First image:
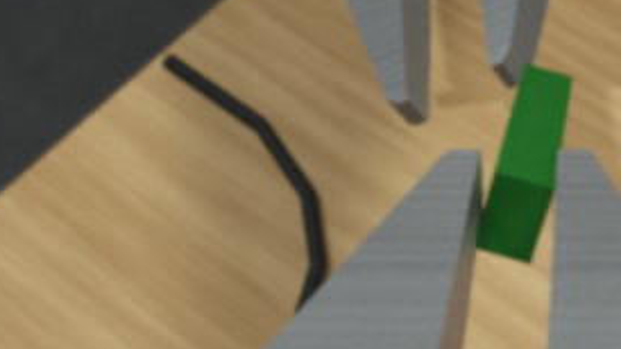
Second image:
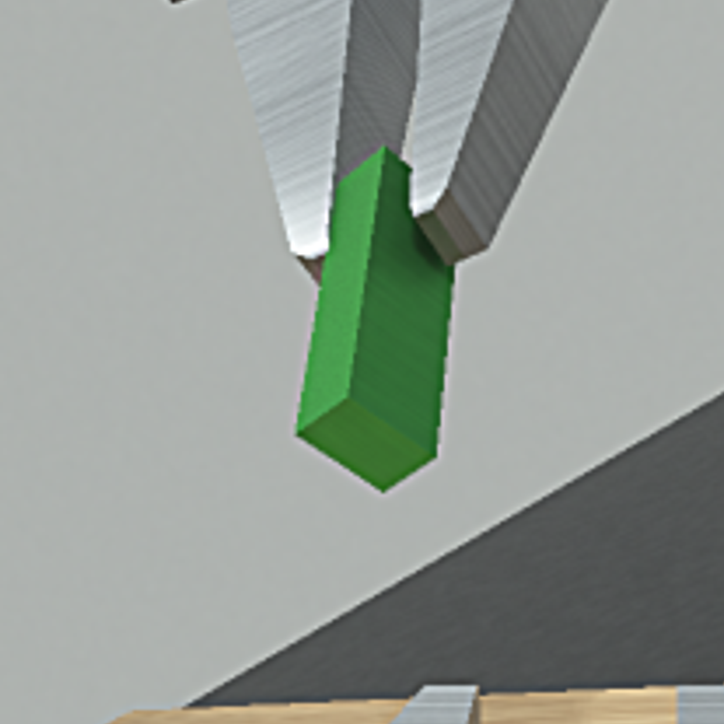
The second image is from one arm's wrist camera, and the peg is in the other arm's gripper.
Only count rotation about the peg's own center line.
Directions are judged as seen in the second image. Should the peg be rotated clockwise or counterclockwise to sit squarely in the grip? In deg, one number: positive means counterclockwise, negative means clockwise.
-16.8
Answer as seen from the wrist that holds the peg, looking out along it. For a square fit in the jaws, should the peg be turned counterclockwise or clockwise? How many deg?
Counterclockwise, 16.8 degrees
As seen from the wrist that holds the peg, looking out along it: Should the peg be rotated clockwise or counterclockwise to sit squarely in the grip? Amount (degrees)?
Counterclockwise, 16.8 degrees
